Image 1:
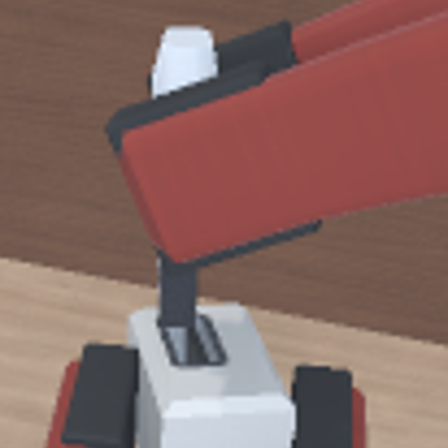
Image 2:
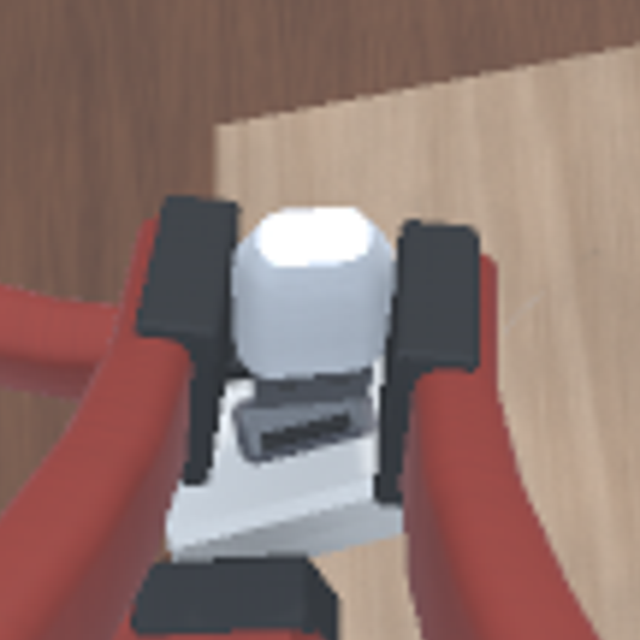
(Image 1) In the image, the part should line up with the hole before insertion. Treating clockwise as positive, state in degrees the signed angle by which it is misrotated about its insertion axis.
+9°
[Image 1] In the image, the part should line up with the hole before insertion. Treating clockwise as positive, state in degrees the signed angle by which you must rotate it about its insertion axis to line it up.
-9°
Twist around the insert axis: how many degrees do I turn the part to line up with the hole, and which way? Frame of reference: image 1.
9°, counterclockwise
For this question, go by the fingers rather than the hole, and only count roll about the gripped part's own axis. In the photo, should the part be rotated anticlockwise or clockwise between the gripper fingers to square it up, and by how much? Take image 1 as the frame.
It should be rotated 12° clockwise between the fingers.
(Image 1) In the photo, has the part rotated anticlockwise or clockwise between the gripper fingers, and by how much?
It has rotated 12° anticlockwise between the fingers.
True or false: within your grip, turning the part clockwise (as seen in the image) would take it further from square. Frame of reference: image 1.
False
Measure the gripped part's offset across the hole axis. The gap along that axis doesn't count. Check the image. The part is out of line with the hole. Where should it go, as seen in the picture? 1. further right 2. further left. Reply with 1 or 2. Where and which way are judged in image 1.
1
